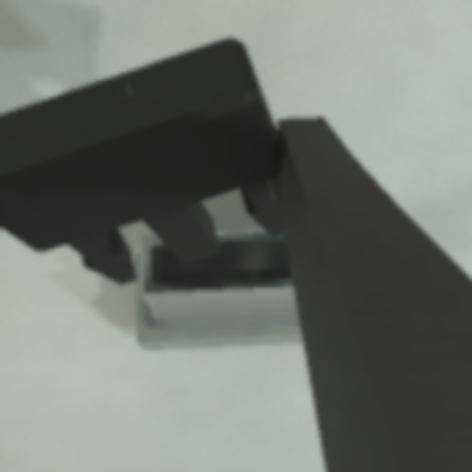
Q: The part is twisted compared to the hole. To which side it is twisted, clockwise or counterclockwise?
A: Counterclockwise

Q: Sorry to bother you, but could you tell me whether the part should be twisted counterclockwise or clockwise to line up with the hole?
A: Clockwise

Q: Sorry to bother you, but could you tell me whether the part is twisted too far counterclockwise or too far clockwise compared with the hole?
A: Counterclockwise

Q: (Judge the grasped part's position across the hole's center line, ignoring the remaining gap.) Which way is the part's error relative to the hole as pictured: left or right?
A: Left

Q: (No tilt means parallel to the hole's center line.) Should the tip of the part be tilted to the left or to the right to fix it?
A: The tip should be tilted to the left.

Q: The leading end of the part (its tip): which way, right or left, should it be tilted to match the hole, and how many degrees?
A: Left, 11°

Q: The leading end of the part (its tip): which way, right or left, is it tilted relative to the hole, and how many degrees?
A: Right, 11°

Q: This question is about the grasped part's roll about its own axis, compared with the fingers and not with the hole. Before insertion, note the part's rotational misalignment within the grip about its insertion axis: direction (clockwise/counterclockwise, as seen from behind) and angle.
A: Counterclockwise, 12°

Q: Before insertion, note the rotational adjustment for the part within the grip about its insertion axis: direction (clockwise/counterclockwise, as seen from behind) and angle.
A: Clockwise, 12°

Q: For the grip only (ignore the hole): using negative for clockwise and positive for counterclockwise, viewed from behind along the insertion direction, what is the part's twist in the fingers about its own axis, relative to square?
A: 12°

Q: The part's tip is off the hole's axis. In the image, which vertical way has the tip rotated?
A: Down
